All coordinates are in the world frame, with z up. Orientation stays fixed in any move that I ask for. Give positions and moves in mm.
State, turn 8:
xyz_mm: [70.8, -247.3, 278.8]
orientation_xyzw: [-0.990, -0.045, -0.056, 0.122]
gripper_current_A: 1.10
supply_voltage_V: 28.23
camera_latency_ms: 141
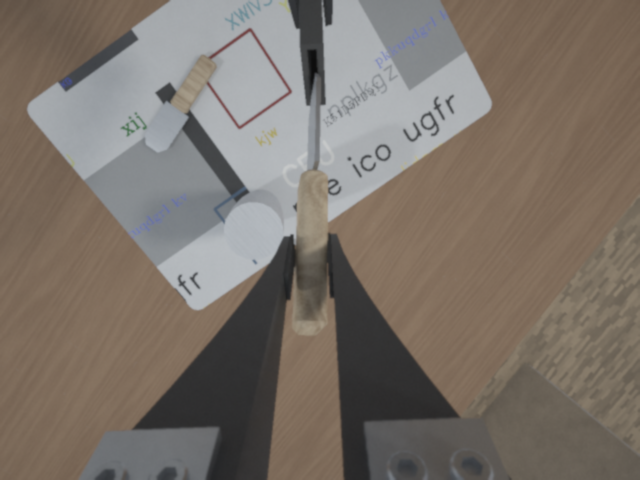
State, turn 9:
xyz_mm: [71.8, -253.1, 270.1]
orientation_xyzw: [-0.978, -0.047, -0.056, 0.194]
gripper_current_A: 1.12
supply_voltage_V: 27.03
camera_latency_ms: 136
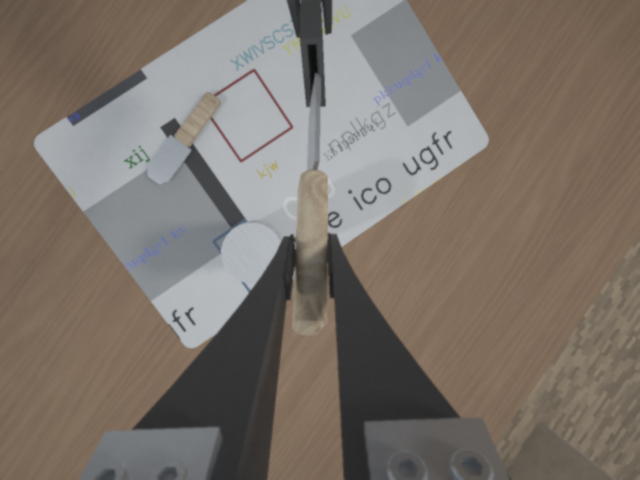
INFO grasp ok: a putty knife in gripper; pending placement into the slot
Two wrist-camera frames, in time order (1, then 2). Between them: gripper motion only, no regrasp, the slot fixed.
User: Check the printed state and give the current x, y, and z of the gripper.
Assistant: [71.8, -253.1, 270.1]
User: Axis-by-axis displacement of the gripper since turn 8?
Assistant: [1.0, -5.8, -8.7]
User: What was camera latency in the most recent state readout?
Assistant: 136 ms
